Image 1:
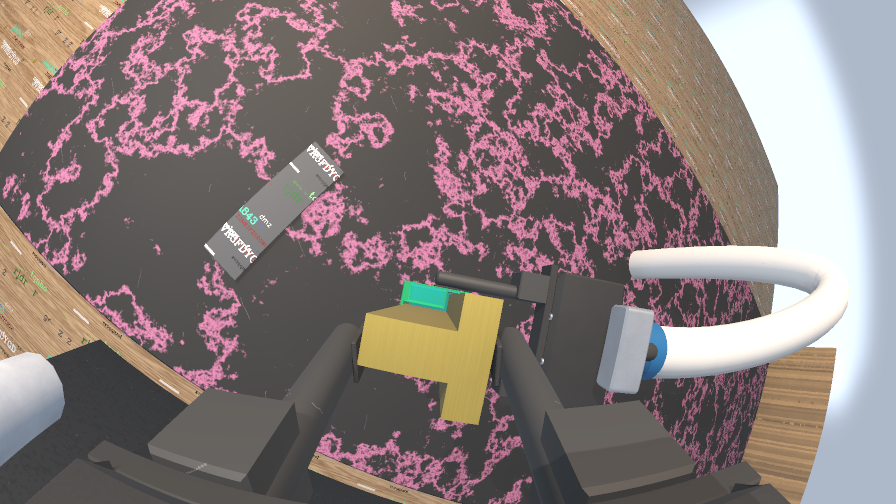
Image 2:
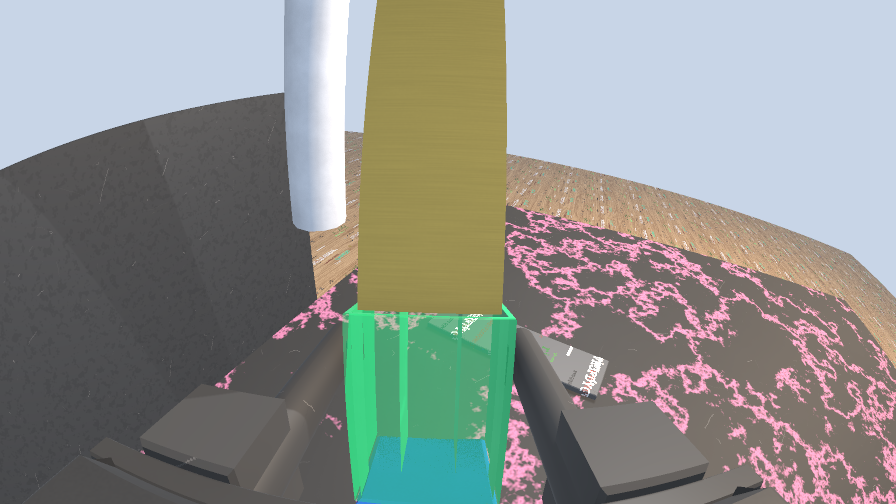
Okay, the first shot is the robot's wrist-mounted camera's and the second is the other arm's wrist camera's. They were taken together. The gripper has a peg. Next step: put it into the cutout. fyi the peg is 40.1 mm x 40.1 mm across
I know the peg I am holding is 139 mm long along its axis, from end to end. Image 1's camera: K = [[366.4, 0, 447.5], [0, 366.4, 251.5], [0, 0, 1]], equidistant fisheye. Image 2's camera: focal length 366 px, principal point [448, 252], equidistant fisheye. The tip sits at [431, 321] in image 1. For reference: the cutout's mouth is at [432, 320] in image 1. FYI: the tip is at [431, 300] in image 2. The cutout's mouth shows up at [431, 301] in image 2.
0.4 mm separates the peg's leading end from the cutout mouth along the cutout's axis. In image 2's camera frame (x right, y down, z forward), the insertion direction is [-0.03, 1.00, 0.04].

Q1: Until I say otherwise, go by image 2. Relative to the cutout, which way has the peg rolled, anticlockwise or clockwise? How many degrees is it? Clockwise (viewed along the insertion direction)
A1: 0.0°
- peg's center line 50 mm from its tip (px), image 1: [430, 327]
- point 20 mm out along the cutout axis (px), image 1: [431, 323]
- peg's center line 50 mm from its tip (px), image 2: [436, 148]
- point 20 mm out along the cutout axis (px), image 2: [433, 240]
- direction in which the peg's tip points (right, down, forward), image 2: [-0.03, 1.00, 0.04]
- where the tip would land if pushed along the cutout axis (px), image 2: [431, 301]
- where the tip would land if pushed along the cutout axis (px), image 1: [431, 321]
